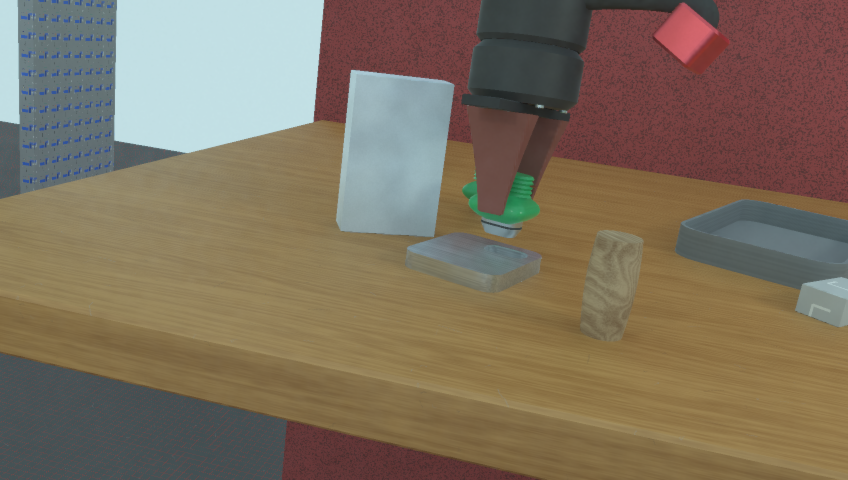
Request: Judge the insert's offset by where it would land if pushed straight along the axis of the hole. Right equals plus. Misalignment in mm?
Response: -4.9 mm

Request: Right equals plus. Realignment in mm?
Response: 4.9 mm

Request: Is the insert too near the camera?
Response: No

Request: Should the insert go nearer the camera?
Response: Yes
